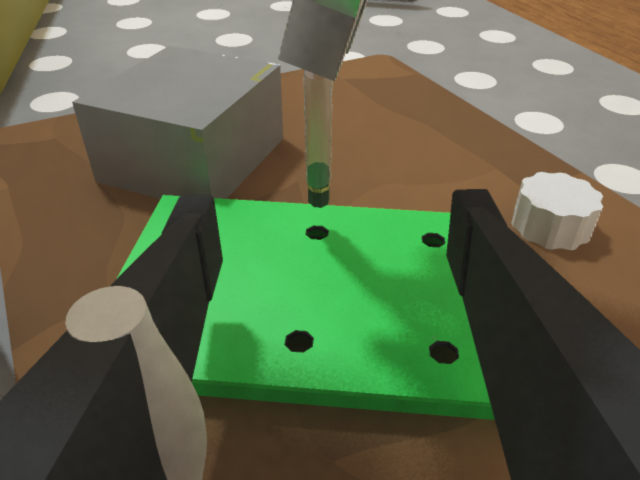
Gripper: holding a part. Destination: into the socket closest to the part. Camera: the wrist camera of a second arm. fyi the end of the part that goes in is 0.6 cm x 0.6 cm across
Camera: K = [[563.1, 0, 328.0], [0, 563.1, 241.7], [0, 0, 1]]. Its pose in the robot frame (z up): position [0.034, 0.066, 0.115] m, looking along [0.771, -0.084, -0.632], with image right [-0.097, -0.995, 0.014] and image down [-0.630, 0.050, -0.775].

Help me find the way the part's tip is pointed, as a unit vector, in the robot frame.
[0.11, -0.02, -0.99]
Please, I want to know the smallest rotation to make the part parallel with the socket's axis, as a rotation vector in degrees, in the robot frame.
[1, 6, 0]
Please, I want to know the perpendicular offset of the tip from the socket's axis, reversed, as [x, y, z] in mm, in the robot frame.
[-2.9, 0.7, 0.0]
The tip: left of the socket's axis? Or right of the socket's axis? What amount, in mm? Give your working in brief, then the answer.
Tip at (318, 201), socket at (317, 232)
Gap along the axis ≈ 9.4 mm
Pushed straight in, it lands at (318, 226)
Its miss has a component of 1.6 px right
Scale that way ≈ 3.27 px/mm
Offset = 1.6 / 3.27 = 0.5 mm
Answer: right, 0.5 mm
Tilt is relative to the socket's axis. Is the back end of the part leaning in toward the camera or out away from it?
toward
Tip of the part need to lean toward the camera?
Yes
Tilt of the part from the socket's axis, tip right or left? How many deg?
0 degrees
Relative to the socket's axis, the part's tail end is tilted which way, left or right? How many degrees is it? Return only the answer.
0 degrees
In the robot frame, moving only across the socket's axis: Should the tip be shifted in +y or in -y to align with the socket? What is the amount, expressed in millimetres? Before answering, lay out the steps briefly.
Move right ≈ -0.5 mm, along [-0.08, -1.00, 0.00]
Move away from the camera ≈ -3.0 mm, along [1.00, -0.08, 0.00]
y: -0.5 × -1.0 + -3.0 × -0.08 = 0.7 mm
Answer: +y, 0.7 mm
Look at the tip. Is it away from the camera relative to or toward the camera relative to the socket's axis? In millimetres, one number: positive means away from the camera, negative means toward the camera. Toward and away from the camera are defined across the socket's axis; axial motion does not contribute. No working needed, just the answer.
+3.0
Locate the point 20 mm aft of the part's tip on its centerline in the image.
(318, 145)
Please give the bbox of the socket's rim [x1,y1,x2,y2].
[306, 226, 327, 239]
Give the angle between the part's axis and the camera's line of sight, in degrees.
49 degrees
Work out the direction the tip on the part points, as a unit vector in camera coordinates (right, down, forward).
[-0.01, 0.70, 0.71]
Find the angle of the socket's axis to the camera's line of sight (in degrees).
52 degrees
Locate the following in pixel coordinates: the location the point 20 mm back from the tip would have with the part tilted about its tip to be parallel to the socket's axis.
(319, 141)
